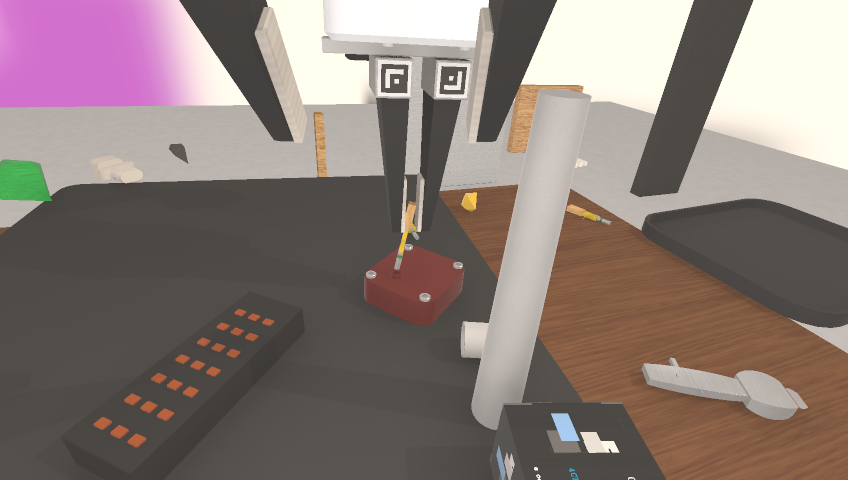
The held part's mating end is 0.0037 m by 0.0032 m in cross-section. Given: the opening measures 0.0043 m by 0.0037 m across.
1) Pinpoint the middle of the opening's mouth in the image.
(396, 272)

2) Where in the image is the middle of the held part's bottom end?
(396, 268)

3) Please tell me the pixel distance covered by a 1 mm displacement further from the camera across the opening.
0.9

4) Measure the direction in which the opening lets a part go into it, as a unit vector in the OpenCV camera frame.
[-0.06, 0.87, 0.49]

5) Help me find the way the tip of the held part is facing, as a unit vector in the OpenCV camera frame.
[-0.24, 0.92, 0.31]

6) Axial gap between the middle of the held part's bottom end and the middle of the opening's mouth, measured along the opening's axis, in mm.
3 mm

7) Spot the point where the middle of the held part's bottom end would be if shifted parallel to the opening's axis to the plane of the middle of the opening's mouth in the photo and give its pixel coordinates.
(396, 272)

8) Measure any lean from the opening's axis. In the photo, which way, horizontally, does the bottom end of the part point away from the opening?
Left

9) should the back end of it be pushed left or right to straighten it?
left

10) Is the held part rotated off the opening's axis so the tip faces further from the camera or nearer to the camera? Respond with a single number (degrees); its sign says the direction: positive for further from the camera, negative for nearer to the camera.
-10.1

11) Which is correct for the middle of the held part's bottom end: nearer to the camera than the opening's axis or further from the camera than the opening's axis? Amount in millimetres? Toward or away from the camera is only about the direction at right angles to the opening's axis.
0 mm

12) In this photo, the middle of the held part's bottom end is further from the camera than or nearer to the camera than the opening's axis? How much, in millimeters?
0 mm

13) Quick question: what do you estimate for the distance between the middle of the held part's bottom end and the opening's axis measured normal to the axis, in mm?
0 mm
